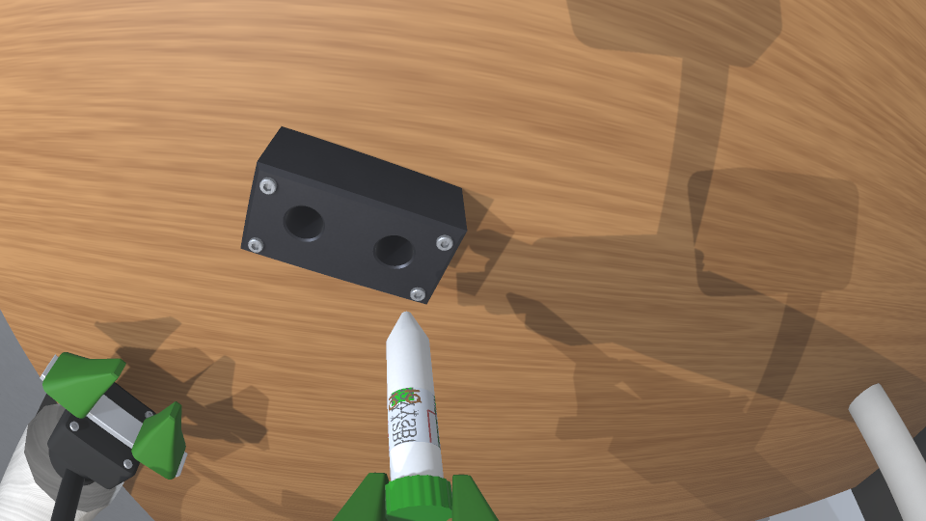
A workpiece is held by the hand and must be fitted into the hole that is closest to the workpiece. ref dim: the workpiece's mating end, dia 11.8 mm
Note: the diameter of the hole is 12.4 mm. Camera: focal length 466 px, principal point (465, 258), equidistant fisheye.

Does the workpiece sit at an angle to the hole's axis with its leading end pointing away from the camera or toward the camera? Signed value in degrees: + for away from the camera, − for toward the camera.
-2
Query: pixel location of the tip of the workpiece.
(406, 314)
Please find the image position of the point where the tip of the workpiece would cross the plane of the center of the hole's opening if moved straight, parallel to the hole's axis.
(408, 263)
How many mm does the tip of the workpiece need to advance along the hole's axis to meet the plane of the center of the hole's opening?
23.5 mm
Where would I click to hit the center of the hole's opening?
(394, 252)
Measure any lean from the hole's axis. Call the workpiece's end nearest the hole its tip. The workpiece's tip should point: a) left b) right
b
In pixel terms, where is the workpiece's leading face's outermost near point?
(406, 311)
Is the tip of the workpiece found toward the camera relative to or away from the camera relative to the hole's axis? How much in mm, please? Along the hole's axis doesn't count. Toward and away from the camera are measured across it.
away, 4.2 mm
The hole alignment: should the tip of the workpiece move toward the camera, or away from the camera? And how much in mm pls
toward, 4.2 mm
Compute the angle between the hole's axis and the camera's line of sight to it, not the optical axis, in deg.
38 deg
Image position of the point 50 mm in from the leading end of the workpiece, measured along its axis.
(417, 478)
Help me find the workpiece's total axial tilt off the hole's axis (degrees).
4 deg
